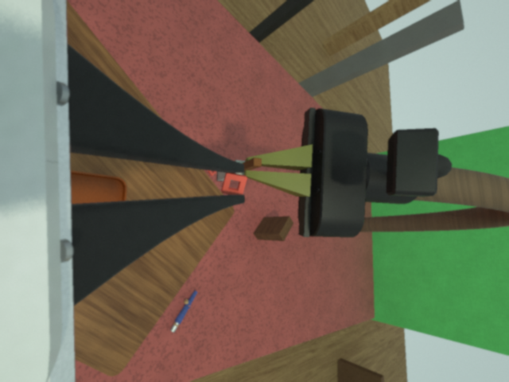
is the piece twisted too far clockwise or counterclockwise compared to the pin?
clockwise

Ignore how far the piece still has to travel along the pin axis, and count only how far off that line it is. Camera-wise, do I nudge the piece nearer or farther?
farther

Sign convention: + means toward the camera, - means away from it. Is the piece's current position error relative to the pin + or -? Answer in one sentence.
The error is +.

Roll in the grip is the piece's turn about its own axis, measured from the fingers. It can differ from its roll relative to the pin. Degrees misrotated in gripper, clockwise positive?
+12.4°

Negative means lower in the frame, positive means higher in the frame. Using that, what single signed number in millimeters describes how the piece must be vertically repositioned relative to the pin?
+9.7 mm
